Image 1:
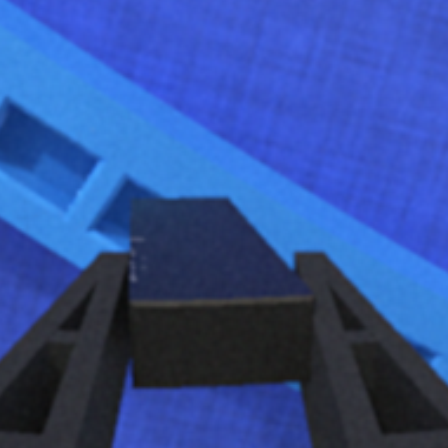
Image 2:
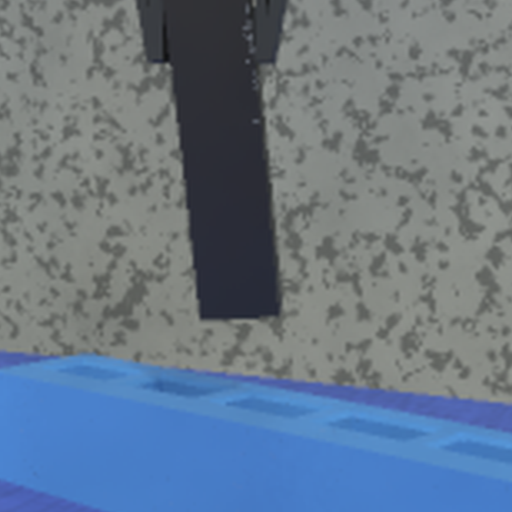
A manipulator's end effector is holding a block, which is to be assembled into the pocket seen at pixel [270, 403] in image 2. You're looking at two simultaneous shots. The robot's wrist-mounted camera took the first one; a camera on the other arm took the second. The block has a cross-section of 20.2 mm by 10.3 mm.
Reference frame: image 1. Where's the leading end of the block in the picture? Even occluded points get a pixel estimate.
(179, 221)
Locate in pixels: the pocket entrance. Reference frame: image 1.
(154, 234)
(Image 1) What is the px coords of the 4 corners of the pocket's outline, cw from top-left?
(126, 179), (218, 235), (182, 286), (92, 231)
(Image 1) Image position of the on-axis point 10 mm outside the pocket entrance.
(152, 248)
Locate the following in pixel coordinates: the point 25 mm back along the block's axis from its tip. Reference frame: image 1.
(187, 243)
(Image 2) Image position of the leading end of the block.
(241, 313)
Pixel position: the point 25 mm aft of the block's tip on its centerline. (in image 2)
(232, 217)
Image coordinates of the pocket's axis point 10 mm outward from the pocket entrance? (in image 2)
(271, 366)
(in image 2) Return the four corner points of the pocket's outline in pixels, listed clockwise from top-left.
(213, 400), (251, 392), (327, 407), (291, 416)
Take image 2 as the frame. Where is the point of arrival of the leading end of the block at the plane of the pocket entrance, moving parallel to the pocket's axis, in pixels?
(239, 412)
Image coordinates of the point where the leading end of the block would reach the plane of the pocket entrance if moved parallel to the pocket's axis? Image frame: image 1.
(183, 188)
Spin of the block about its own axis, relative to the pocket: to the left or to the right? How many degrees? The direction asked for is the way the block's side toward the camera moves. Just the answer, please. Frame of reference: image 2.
Right, 32.7°
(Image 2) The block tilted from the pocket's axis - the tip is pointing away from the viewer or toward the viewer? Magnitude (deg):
Away, 8.4°
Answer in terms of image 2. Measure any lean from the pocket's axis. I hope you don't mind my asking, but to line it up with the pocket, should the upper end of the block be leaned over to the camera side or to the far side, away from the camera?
Far side
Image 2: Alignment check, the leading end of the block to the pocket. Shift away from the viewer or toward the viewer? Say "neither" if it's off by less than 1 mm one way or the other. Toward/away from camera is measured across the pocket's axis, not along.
Away
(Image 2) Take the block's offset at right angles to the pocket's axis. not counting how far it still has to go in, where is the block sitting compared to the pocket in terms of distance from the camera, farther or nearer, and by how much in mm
nearer, 11.0 mm
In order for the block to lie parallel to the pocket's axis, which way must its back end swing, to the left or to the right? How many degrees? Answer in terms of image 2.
Right, 6.2°
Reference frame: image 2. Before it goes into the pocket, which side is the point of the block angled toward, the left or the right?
It's angled toward the right.
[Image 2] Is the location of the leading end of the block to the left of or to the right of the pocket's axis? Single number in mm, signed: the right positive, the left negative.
-8.0
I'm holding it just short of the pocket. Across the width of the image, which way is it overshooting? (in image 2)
To the left.
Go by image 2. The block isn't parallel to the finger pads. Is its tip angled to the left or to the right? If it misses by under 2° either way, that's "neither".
Right
